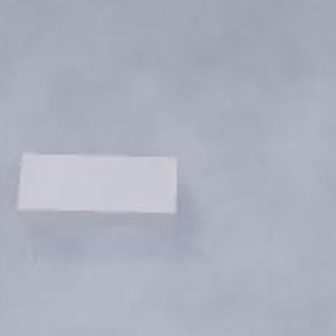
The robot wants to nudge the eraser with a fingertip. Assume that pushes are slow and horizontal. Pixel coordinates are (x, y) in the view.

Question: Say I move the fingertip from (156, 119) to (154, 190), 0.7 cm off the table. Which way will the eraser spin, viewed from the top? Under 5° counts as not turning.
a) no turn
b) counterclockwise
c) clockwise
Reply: c
